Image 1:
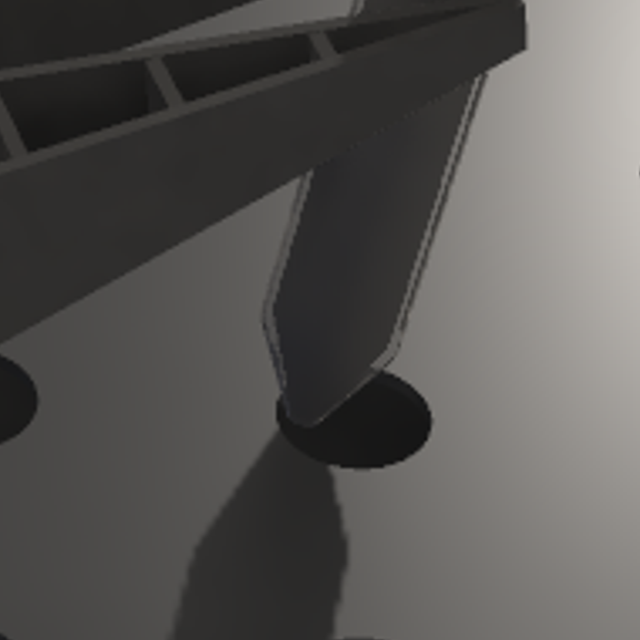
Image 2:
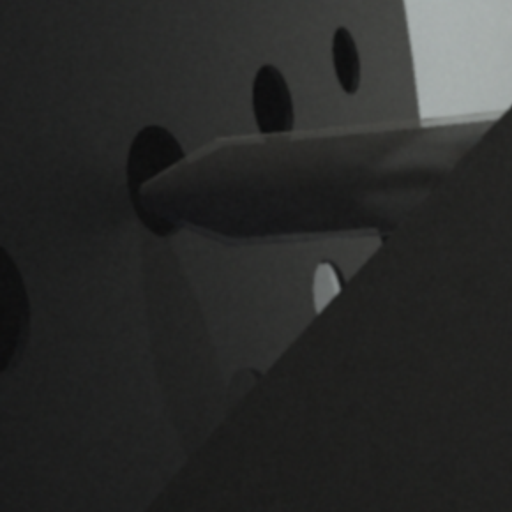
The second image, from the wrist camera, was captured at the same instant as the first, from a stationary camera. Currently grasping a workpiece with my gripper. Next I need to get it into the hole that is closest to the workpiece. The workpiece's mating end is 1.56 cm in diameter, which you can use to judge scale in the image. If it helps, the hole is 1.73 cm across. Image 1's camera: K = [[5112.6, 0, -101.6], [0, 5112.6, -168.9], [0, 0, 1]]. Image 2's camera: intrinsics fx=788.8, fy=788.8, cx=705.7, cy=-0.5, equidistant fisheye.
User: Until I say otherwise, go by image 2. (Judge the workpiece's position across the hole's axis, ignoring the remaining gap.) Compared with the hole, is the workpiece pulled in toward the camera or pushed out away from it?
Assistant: Pulled in

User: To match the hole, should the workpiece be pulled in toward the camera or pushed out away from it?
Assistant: Pushed out

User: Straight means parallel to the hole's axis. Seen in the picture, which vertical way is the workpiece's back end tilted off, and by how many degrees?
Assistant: Down, 1.8°

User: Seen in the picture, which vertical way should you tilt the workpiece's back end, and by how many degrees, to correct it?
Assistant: Up, 1.8°

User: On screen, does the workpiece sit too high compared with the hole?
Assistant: No

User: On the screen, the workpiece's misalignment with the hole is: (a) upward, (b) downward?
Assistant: (b) downward

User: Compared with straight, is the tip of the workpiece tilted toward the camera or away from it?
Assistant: The tip is tilted 9.0° toward the camera.

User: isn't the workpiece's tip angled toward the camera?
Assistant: yes

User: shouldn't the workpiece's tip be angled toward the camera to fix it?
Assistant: no
